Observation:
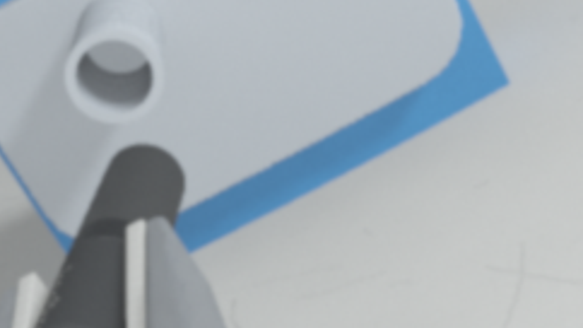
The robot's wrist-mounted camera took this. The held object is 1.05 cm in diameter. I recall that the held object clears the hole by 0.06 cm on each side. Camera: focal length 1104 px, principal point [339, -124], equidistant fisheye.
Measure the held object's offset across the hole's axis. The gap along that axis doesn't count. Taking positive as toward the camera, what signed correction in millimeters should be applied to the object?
+4.9 mm
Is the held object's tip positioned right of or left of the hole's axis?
right
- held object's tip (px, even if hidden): [145, 179]
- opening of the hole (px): [114, 77]
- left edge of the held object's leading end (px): [107, 173]
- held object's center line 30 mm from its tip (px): [102, 298]
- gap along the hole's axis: 24.1 mm
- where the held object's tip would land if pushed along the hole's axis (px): [148, 111]
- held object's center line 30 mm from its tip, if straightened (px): [142, 298]
